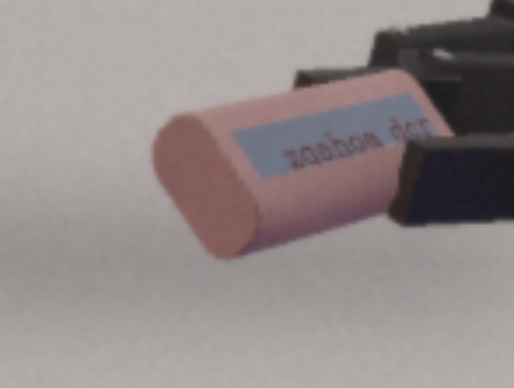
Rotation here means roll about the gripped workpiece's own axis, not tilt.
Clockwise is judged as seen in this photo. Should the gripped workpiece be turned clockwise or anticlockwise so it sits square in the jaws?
anticlockwise

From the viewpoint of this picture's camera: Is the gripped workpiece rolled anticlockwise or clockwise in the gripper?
clockwise

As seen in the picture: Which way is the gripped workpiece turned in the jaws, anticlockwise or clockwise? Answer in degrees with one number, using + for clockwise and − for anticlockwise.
31
